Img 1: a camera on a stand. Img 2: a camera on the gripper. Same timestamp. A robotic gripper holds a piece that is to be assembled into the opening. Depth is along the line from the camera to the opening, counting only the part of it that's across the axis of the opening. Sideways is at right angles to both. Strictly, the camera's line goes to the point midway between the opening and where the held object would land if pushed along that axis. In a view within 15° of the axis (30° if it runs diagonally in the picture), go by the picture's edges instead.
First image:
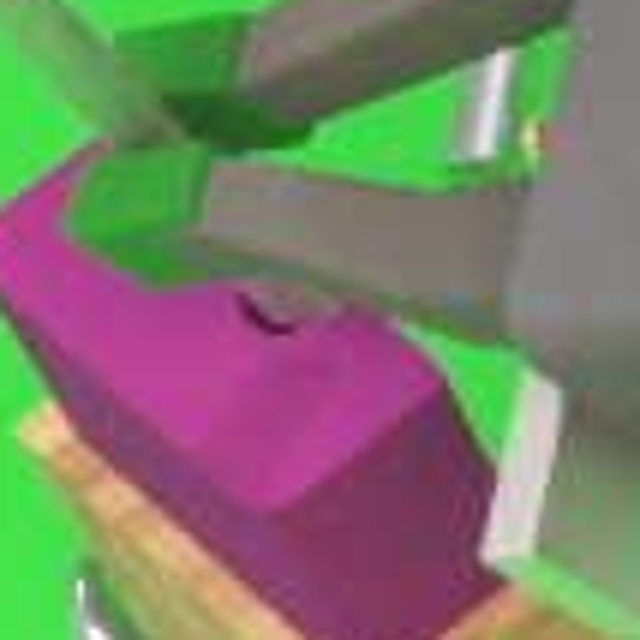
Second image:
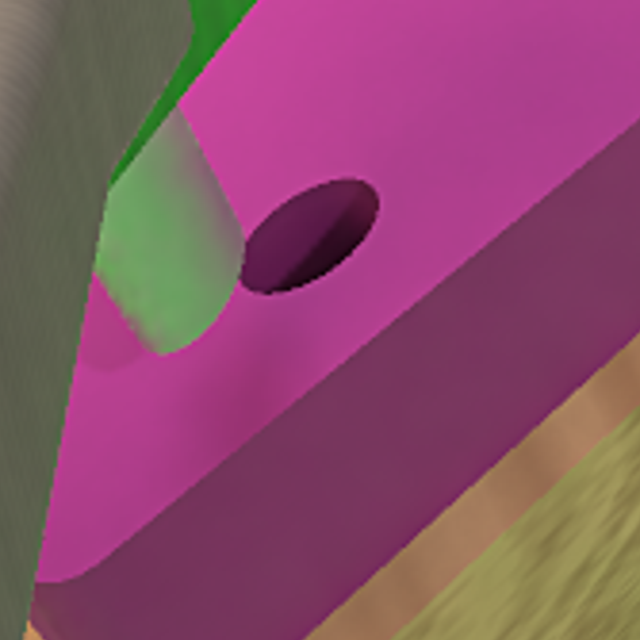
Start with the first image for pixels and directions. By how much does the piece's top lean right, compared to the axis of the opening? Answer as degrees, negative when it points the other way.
-9

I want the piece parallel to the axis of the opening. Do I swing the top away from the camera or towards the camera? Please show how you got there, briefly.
If it were straight, the piece would be seen about 41° from end-on
It's seen about 36° from end-on
Its top leans 41 - 36 = 5° towards the camera, so its tip points away from the camera
=> Away

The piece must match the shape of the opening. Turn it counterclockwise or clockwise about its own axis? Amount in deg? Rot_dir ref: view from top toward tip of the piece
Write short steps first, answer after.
Across its tip, its midline runs from [298, 324] to [307, 289]
Matched to the opening, that would run from [288, 320] to [317, 292]
So it's rolled about 35° counterclockwise
=> 35 deg clockwise

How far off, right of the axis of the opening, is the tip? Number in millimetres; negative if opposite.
3.2

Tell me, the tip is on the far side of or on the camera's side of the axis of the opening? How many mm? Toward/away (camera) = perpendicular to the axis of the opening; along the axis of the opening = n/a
7.3 mm to the camera's side

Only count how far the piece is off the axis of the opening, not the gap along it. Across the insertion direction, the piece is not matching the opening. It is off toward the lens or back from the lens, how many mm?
Toward the lens, 7.3 mm.
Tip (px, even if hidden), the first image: [302, 306]
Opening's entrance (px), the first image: [270, 308]
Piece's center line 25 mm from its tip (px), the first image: [204, 200]
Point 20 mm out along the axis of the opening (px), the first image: [210, 200]
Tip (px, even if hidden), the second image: [192, 283]
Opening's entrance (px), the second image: [309, 235]
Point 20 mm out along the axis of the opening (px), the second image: [271, 65]
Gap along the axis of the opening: 6.5 mm
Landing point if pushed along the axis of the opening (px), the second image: [208, 331]
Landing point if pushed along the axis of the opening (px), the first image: [321, 340]
